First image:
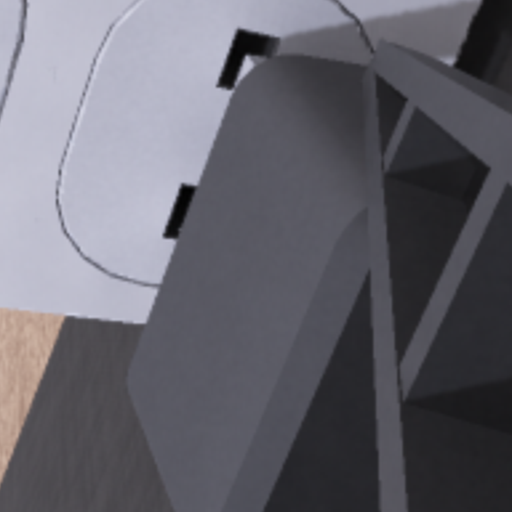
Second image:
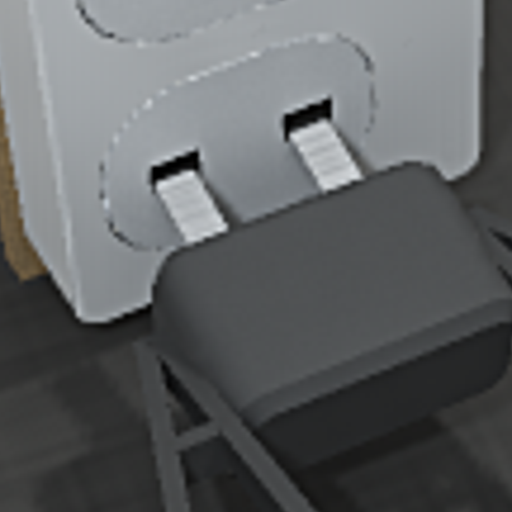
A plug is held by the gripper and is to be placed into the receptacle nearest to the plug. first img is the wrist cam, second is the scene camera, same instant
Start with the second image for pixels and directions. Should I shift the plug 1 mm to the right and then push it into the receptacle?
Not yet. Swing the plug's rear end 4.4 degrees to the right and 8.2 degrees nearer to the camera, pivoting on its tip. Then make that move, and push it straight in.
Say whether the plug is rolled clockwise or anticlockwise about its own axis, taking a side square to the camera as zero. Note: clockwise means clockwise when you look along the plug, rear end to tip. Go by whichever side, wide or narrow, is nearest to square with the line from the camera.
Clockwise
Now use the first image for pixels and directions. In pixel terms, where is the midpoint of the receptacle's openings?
(220, 139)
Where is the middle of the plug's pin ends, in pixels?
(222, 154)
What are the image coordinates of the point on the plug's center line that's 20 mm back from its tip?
(282, 249)
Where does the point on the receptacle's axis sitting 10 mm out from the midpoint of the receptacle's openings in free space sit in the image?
(236, 180)
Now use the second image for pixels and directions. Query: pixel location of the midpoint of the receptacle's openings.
(242, 145)
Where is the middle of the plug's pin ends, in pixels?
(240, 156)
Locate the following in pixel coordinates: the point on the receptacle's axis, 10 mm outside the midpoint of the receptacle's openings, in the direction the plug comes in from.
(273, 189)
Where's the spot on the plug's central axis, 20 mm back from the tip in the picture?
(300, 259)
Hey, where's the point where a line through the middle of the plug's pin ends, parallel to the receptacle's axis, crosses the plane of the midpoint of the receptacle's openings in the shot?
(235, 149)
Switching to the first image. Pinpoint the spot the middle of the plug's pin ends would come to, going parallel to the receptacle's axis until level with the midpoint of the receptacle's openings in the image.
(219, 148)
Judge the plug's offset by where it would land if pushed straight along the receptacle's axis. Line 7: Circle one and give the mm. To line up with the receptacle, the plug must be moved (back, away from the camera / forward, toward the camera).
Forward, toward the camera, 1 mm
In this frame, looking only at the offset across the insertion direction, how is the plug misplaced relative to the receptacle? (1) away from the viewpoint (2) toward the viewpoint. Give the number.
1
